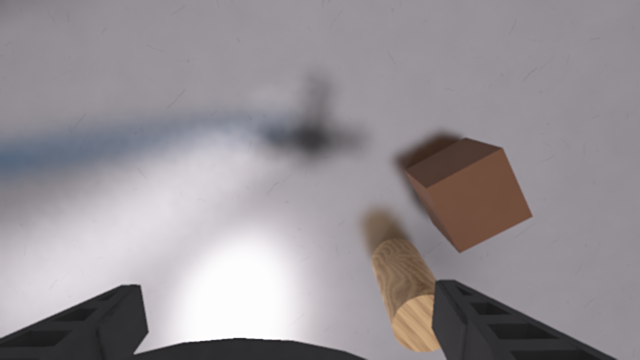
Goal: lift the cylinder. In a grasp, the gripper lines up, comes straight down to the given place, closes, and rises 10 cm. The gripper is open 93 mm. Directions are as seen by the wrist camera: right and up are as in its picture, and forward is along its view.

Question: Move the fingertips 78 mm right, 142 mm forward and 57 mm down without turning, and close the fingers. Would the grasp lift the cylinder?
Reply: Yes
